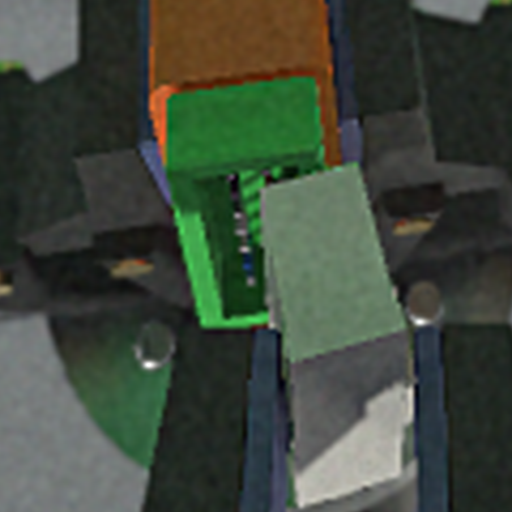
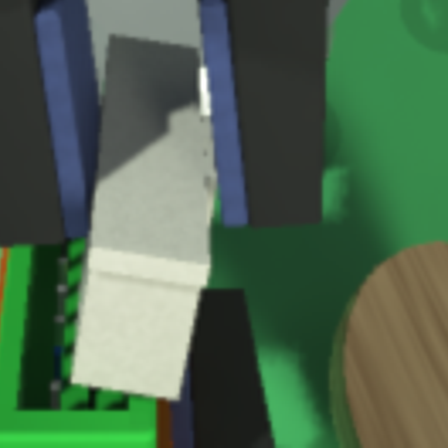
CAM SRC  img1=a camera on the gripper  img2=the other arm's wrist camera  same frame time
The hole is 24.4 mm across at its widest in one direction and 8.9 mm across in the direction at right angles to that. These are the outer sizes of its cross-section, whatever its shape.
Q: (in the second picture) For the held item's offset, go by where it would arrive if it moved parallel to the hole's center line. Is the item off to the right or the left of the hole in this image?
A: The right
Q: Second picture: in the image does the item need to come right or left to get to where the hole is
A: left
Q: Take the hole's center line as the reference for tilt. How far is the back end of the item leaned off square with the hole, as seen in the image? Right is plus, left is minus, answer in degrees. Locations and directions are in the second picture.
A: 8°
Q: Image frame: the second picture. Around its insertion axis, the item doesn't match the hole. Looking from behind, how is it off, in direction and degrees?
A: Clockwise by 3°
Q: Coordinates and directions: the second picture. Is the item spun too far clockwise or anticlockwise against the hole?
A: clockwise
